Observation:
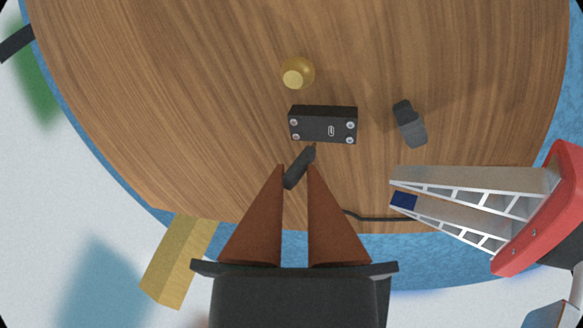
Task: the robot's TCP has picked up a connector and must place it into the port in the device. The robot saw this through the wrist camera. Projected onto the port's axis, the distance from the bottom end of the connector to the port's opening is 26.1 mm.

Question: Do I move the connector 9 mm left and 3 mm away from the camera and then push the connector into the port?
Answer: Not yet. That move goes the wrong way. Tilt the connector's rear end 15° right, pivoting on its tip. Turn it 8° counterclockwise, as seen from its rear end. Move the connector 9 mm right and 3 mm away from the camera. Then slide it straight in.
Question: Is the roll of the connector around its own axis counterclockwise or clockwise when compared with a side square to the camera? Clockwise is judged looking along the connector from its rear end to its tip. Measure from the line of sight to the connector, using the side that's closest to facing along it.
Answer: counterclockwise
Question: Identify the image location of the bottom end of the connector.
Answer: (314, 146)
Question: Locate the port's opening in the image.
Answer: (331, 131)
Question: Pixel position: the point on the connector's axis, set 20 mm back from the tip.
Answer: (301, 163)
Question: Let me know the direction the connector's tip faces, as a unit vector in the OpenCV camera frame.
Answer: [0.49, -0.61, 0.62]
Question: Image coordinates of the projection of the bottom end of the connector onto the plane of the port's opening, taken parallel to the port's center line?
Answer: (320, 125)
